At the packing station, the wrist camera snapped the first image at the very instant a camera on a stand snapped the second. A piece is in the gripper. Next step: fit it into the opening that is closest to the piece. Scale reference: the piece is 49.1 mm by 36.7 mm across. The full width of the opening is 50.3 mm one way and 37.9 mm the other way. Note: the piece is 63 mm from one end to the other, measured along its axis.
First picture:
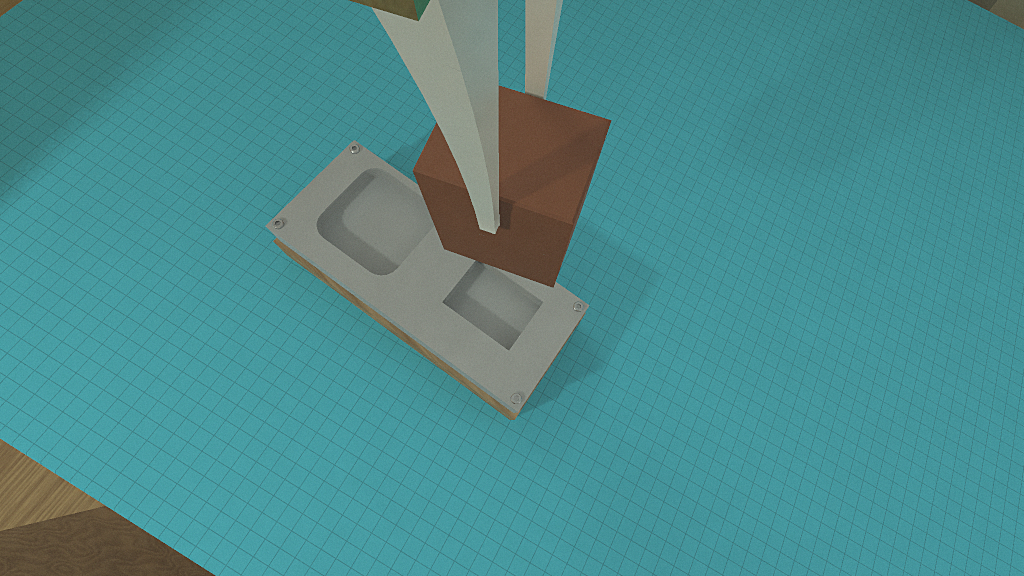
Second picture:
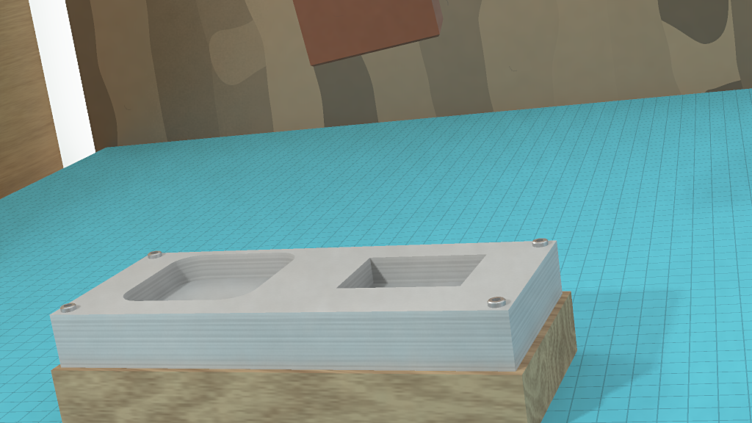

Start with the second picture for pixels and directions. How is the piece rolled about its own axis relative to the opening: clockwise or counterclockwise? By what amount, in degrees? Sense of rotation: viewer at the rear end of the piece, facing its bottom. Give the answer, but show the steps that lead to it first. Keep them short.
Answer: Across its bottom, its midline runs from x=319, y=57 to x=440, y=28
Matched to the opening, that would run from x=323, y=54 to x=437, y=31
So it's rolled about 15° counterclockwise
Answer: Counterclockwise, 15°
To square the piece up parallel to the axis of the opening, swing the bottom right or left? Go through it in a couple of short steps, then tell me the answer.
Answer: Bottom at x=379, y=43
10 mm back along its center line: x=372, y=17
If it were straight, that would be at x=375, y=17
The difference has a component of 3.0 px left
At about 2.64 px/mm, that's 3.0 / 2.64 = 1.1 mm
Its rear end leans asin(1.1 / 10) = 6° that way, so its bottom points right
Answer: Left
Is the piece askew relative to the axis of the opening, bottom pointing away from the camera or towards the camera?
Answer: Away
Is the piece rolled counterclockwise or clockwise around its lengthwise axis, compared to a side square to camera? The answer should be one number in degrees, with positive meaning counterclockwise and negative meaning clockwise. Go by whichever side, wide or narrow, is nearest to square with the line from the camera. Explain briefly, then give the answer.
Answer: Across its bottom, its midline runs from x=319, y=57 to x=440, y=28
Square to the camera, that would run from x=319, y=59 to x=439, y=27
So it's rolled about 7° clockwise
Answer: -7
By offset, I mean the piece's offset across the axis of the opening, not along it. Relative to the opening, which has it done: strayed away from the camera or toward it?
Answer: away
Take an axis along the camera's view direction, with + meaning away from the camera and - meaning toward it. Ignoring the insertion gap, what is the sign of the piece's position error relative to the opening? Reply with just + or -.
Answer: +
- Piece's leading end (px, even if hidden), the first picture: x=513, y=231
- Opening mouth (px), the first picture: x=493, y=302
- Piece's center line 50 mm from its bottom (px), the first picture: x=513, y=167
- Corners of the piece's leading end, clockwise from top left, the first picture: x=477, y=180, x=578, y=214, x=552, y=286, x=446, y=248
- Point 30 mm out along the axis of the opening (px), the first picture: x=497, y=288
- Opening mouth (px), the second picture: x=412, y=271
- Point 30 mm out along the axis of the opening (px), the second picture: x=402, y=197
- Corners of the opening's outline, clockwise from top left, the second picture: x=335, y=288, x=369, y=257, x=486, y=254, x=460, y=286
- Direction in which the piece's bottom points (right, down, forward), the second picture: [0.25, 0.93, 0.28]
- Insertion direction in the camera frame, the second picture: [0.14, 0.96, 0.25]
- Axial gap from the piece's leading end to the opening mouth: 89.2 mm
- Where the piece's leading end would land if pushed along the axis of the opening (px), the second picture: x=410, y=265
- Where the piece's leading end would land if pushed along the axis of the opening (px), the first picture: x=495, y=290
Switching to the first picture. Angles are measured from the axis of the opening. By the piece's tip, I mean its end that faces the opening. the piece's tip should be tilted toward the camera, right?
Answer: yes
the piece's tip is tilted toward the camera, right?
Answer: no
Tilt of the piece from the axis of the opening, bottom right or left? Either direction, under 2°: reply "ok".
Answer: Right
